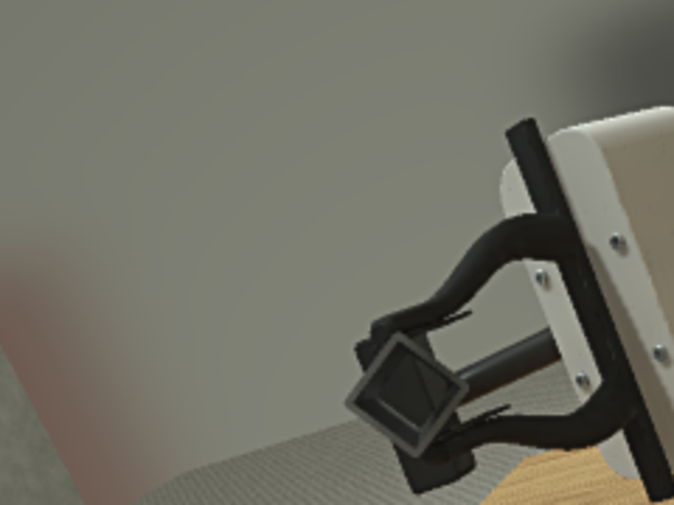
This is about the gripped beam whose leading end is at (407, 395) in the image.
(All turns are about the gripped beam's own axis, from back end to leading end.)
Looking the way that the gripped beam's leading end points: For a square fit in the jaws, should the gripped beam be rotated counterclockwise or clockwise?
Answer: Counterclockwise
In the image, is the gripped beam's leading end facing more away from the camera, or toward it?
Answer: Toward
